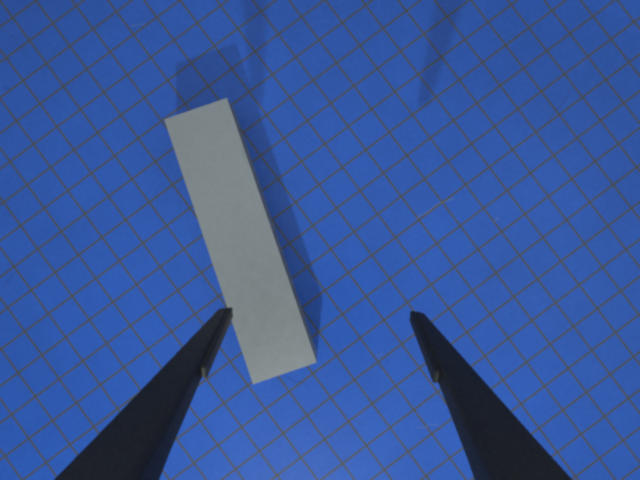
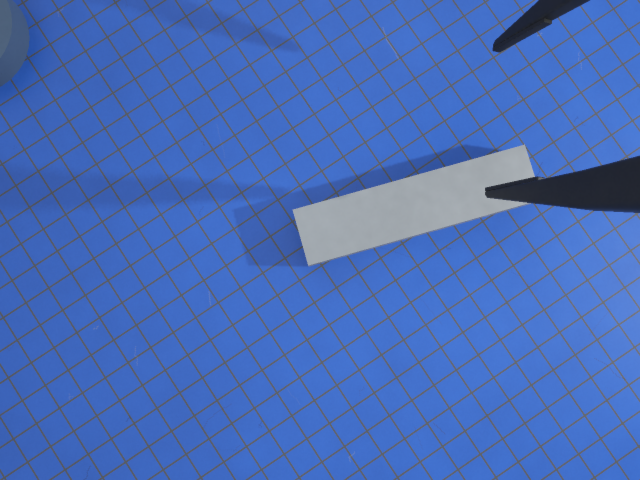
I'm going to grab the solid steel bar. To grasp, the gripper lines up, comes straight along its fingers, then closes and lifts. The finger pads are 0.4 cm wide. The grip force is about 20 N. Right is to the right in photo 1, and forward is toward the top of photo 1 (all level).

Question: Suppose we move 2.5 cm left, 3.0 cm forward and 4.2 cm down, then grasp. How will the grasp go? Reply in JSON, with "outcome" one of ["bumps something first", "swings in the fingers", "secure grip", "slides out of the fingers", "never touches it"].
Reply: {"outcome": "secure grip"}
